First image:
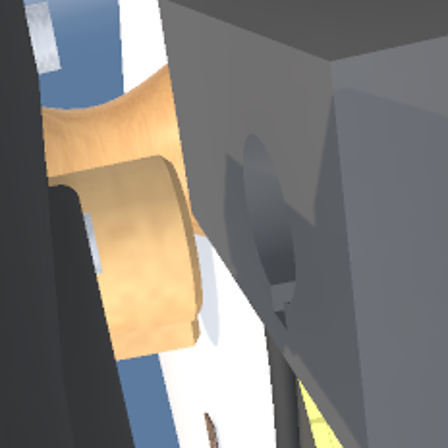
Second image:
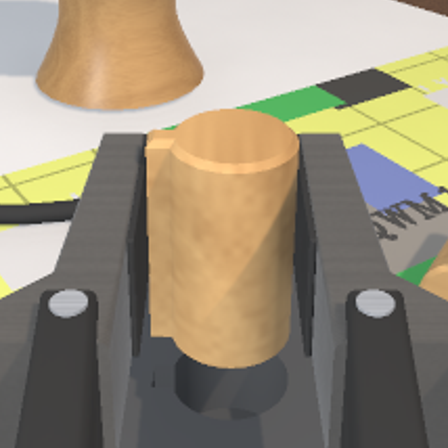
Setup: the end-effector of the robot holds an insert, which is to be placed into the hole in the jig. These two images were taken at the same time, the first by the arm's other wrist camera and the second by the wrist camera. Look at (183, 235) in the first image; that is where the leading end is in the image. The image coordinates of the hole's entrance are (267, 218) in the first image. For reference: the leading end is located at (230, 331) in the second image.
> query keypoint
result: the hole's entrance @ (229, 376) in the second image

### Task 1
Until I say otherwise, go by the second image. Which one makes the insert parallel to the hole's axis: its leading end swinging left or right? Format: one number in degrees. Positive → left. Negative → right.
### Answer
0

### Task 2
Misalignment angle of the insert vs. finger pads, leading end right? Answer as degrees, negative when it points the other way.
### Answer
-1

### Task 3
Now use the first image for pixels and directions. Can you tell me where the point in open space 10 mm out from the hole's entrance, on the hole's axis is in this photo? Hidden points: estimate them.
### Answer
(184, 235)

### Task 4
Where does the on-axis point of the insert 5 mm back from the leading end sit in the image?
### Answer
(142, 243)

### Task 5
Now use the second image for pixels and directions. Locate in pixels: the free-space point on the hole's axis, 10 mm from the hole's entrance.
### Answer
(230, 332)

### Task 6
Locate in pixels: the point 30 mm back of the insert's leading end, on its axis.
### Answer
(232, 184)

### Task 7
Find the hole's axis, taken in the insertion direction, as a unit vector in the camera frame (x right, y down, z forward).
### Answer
[0.00, 0.91, 0.41]

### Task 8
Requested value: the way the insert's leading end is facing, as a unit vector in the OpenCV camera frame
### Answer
[-0.01, 0.91, 0.42]

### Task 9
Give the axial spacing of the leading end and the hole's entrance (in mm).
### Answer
10.2 mm

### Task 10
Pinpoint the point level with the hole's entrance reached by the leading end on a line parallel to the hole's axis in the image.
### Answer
(229, 376)

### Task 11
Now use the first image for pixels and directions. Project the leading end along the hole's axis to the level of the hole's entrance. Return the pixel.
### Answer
(267, 219)
